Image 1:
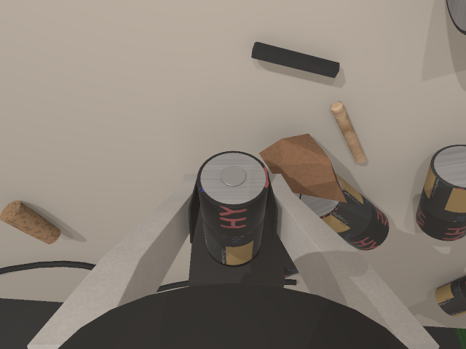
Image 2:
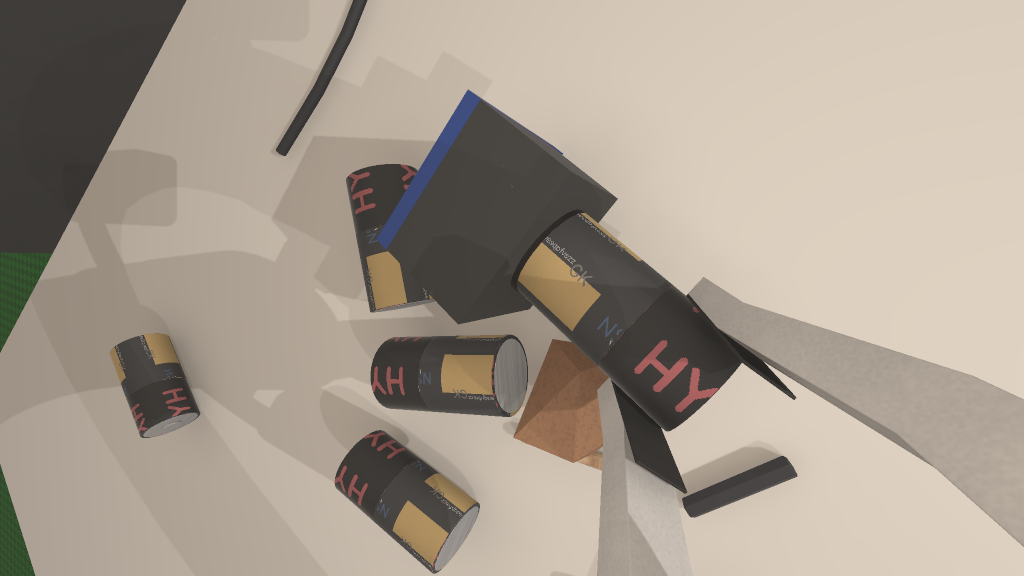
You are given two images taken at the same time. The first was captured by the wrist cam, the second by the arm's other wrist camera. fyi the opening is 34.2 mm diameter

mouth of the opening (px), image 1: (234, 240)
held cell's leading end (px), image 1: (233, 239)
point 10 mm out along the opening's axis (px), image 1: (234, 232)
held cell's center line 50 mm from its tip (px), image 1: (233, 190)
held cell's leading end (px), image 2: (552, 253)
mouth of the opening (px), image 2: (548, 251)
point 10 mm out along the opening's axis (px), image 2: (571, 271)
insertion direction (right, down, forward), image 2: [-0.69, -0.66, 0.31]
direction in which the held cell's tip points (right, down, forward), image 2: [-0.69, -0.66, 0.31]
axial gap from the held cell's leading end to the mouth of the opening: 1.3 mm
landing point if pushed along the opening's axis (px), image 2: (549, 250)
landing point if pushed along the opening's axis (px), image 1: (233, 240)
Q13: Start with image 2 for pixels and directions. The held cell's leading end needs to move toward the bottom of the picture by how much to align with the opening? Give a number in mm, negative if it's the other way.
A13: +0.5
